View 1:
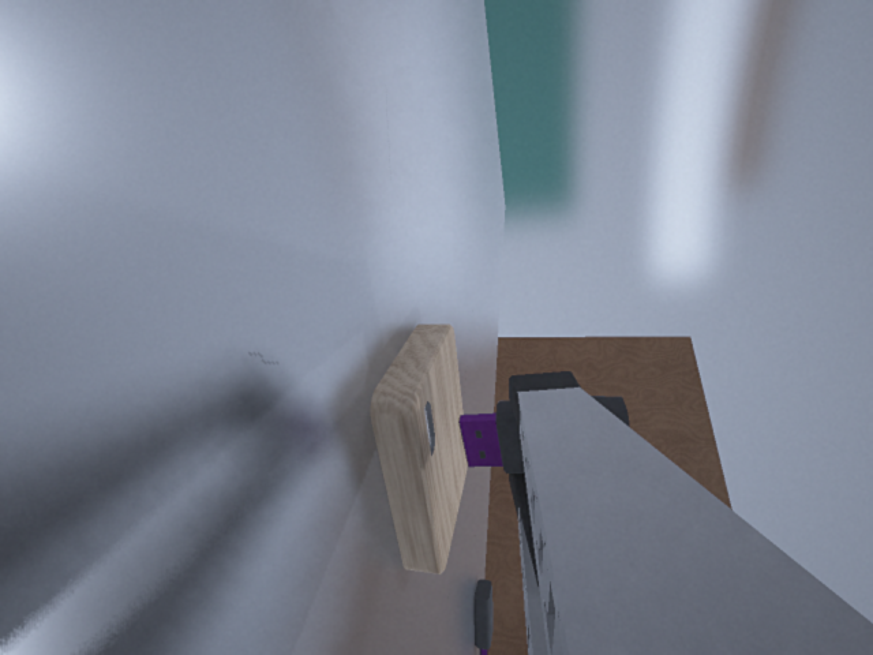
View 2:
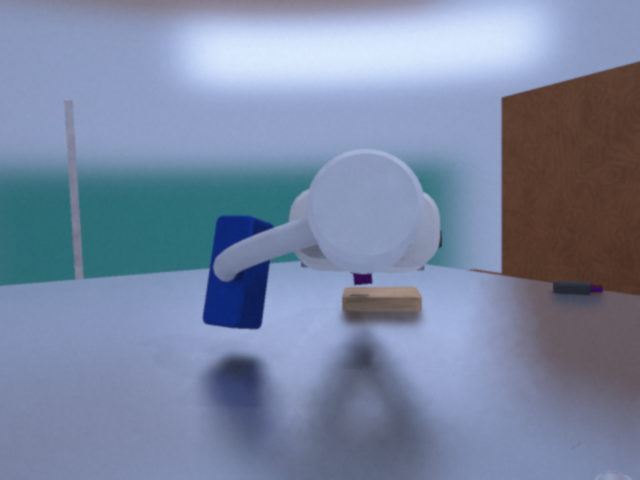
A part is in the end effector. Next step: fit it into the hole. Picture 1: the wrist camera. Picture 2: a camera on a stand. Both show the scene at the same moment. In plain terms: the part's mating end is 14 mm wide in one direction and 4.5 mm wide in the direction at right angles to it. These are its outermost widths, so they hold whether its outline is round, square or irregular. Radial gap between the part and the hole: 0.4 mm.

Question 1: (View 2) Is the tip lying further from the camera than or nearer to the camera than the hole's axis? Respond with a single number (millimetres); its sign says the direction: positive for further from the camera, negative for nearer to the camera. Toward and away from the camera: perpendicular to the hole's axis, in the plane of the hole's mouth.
-0.3
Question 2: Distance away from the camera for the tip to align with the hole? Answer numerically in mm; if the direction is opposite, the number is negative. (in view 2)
0.3
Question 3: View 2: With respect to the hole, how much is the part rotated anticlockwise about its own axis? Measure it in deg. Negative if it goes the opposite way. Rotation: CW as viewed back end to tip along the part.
1
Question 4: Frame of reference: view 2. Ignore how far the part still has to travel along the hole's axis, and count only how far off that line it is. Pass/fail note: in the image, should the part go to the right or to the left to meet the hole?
To the left
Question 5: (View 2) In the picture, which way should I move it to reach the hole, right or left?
left
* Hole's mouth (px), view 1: (430, 427)
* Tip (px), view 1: (464, 438)
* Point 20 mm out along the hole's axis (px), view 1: (512, 431)
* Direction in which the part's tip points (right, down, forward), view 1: [-0.97, 0.10, 0.24]
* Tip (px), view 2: (363, 284)
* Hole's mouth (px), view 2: (359, 295)
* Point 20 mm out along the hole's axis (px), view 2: (359, 268)
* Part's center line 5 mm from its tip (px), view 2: (362, 277)
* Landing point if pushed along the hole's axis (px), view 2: (363, 295)
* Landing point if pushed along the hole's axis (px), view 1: (431, 436)
